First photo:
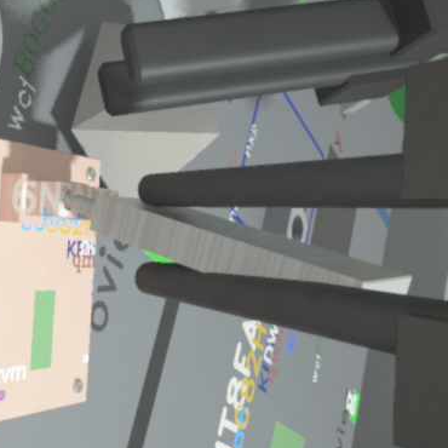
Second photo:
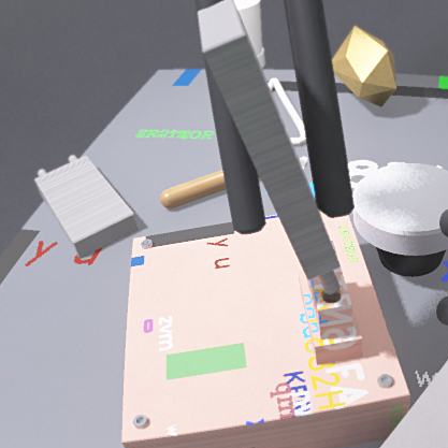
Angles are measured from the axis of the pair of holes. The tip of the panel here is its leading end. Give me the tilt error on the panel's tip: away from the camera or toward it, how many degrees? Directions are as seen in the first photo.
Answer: Away from the camera, 3°

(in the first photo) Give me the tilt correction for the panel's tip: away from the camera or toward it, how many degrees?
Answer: Toward the camera, 3°

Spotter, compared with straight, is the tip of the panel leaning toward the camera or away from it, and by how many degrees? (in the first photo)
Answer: Away from the camera, 3°

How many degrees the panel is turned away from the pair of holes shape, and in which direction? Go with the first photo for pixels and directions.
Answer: 3° counterclockwise

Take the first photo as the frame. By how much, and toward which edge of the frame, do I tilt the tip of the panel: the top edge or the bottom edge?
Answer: 14° toward the bottom edge

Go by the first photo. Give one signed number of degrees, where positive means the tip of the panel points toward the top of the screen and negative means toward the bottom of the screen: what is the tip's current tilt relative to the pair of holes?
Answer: 14

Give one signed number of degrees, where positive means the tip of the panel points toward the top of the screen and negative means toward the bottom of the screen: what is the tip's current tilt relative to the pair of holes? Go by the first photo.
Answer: 14
